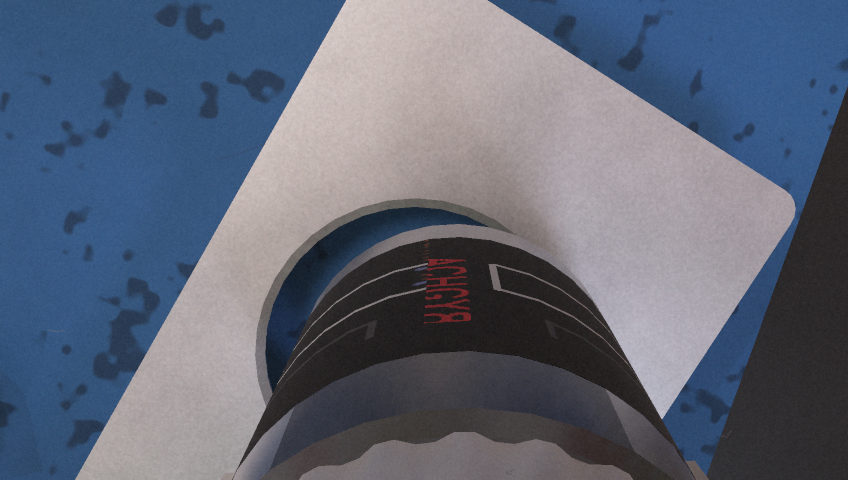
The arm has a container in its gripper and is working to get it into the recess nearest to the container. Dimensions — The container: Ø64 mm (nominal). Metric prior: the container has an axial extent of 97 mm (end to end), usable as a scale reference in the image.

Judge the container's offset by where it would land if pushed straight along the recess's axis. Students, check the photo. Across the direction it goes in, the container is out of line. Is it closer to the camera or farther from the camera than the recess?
Farther
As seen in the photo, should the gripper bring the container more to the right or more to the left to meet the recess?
It should bring it more to the left.
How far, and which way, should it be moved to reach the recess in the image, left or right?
7 mm left
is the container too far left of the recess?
no
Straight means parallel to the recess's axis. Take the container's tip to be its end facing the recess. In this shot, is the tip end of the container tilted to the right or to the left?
It's tilted to the right.
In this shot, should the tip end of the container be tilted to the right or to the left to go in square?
It should be tilted to the left.
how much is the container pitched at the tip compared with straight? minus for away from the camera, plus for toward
+2°
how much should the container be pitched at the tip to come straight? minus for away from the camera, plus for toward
-2°
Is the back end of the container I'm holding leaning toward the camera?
No.
